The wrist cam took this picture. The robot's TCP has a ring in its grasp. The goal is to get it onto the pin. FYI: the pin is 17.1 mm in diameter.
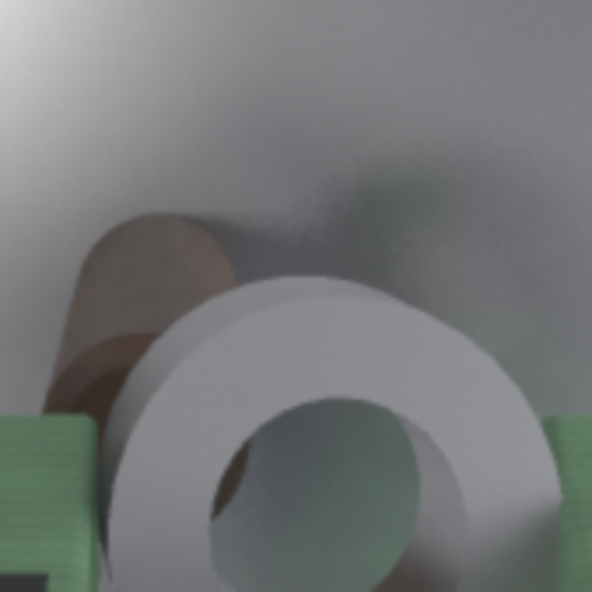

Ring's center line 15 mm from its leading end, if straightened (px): (314, 554)
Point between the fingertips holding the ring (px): (316, 490)
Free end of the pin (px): (143, 445)
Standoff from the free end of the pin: 11 mm
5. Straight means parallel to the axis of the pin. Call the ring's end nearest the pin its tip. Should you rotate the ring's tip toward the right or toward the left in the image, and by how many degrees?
Toward the right, 6°
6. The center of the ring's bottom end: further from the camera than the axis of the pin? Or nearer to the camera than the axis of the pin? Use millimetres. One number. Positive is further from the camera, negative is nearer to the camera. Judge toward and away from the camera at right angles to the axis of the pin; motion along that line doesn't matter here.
1
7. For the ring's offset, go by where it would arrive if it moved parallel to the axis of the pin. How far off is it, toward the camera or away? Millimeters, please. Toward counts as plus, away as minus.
-1 mm
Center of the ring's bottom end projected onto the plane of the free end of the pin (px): (296, 447)
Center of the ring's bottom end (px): (303, 489)
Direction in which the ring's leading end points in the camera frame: [-0.10, 0.14, 0.98]
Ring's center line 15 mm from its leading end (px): (336, 529)
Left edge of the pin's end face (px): (61, 449)
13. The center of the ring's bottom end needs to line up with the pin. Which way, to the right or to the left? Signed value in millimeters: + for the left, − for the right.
12
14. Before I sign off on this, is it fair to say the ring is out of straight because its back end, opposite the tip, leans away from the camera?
No
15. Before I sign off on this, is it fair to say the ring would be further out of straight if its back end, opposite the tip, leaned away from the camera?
No
